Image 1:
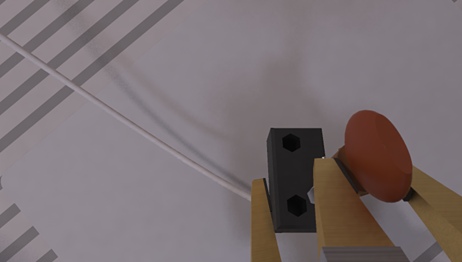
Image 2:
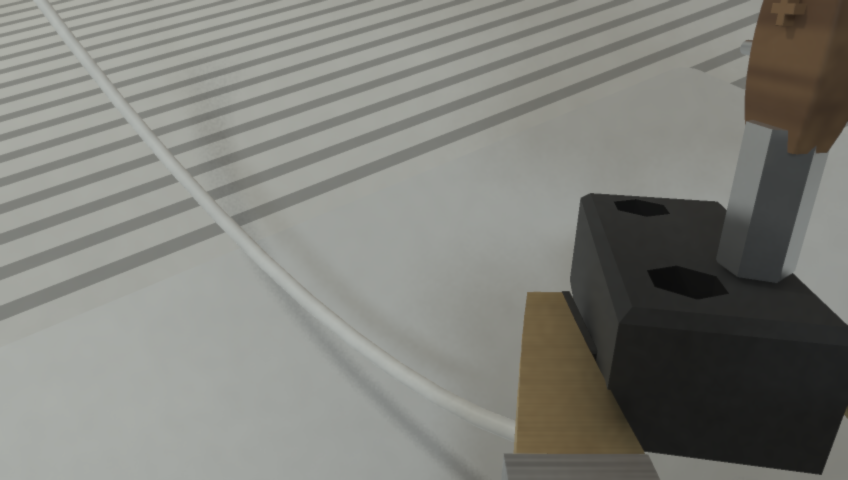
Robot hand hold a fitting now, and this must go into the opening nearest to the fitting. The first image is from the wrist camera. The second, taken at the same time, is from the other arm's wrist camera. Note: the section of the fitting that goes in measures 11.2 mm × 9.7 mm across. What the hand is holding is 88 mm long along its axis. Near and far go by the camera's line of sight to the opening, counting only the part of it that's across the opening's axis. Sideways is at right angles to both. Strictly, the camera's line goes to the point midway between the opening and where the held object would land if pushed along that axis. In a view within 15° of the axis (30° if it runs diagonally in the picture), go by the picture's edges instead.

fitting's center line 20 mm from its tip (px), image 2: (784, 145)
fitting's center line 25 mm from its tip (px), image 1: (329, 186)
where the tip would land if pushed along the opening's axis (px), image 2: (752, 274)
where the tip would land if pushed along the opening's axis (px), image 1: (316, 196)

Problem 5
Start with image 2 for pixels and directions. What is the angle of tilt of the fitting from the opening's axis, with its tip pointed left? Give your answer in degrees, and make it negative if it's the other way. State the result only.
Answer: -1

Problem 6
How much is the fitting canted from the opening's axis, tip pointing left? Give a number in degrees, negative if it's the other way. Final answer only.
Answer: -1

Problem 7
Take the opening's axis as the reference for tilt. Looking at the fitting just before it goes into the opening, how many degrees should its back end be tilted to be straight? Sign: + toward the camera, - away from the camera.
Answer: -2°

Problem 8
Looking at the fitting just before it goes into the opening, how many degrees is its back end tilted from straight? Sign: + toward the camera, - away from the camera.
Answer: +2°
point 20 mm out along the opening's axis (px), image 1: (305, 198)
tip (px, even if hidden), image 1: (317, 195)
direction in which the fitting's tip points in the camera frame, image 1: [0.02, 0.37, 0.93]

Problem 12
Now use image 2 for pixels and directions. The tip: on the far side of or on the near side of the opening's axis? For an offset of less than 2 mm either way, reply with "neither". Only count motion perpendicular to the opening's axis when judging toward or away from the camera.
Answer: far side

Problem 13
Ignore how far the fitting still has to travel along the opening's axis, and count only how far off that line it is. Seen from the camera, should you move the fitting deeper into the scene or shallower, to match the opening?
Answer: Shallower

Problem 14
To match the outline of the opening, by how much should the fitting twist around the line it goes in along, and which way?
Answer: Clockwise, 17°.

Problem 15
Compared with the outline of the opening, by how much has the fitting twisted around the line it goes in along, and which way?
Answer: Anticlockwise, 17°.
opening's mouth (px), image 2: (686, 281)
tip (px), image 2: (754, 267)
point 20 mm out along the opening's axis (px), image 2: (713, 155)
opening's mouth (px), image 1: (296, 205)
